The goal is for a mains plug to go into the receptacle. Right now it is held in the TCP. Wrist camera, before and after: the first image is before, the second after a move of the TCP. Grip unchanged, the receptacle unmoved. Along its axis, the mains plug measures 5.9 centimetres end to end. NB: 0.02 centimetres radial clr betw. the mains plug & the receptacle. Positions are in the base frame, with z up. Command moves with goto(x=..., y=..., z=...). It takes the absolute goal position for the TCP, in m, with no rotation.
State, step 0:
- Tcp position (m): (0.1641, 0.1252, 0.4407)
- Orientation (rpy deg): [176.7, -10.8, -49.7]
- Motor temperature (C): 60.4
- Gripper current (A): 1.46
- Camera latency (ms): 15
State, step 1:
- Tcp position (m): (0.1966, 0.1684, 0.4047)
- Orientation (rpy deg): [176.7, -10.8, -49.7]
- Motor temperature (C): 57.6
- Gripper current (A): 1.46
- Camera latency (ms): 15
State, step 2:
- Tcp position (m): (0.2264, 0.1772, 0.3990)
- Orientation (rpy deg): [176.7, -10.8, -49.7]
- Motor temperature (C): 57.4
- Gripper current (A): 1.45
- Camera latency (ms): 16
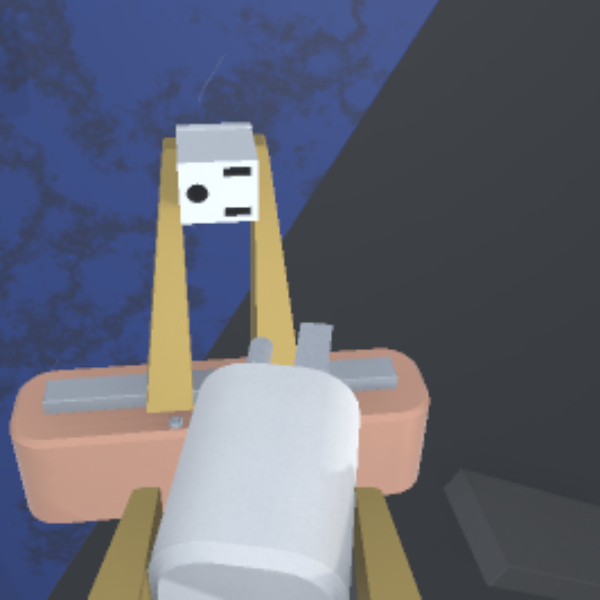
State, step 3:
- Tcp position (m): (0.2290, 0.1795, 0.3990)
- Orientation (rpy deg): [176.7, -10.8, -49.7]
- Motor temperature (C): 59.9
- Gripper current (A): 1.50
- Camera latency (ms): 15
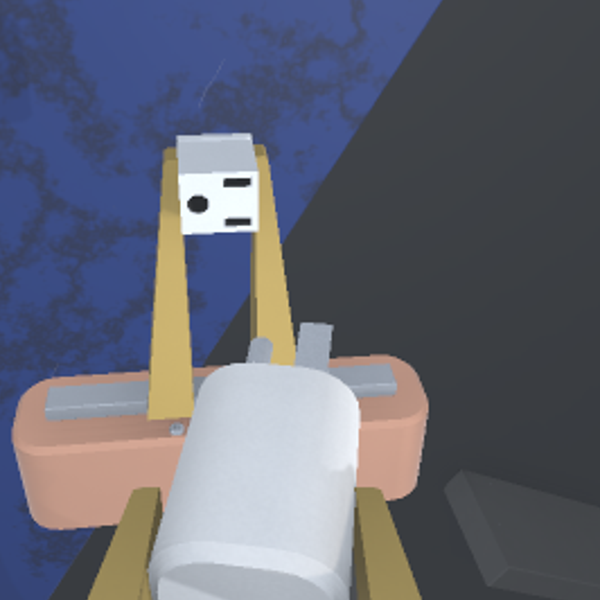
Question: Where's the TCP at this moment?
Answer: (0.2290, 0.1795, 0.3990)
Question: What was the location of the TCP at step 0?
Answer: (0.1641, 0.1252, 0.4407)
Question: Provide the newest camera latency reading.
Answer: 15 ms
